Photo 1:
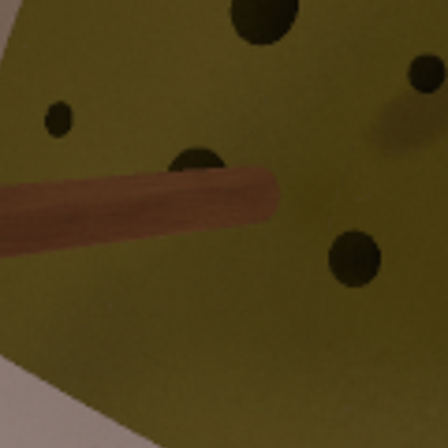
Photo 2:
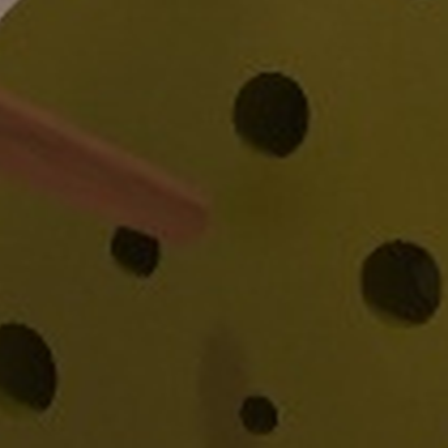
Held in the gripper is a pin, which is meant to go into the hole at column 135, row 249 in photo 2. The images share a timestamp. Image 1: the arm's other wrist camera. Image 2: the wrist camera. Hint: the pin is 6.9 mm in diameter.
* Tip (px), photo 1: (257, 194)
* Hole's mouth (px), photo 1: (354, 258)
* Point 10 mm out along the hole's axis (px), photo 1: (322, 261)
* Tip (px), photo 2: (182, 215)
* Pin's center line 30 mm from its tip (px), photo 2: (43, 152)
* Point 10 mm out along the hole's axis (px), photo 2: (91, 255)
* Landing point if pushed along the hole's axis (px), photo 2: (216, 211)
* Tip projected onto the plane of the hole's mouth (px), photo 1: (286, 195)
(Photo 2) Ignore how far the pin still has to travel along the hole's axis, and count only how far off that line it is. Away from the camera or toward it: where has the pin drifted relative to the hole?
Toward it
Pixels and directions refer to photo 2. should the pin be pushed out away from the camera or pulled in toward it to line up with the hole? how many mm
pushed out away from the camera, 11.8 mm
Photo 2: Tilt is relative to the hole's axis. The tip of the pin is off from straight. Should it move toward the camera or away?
toward
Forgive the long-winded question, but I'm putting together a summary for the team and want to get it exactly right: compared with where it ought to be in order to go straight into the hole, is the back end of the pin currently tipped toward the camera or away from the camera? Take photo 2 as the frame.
Toward
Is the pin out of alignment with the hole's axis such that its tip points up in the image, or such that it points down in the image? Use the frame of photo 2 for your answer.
Down
